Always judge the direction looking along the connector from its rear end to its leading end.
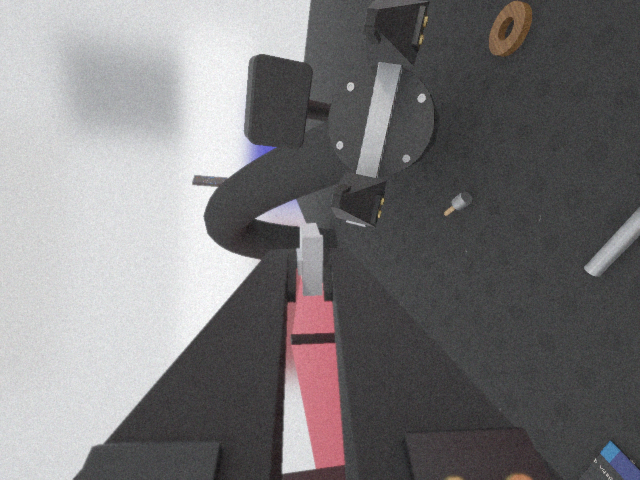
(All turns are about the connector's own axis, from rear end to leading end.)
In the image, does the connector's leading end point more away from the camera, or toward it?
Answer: away
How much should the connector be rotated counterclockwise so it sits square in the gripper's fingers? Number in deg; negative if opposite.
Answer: 0.6
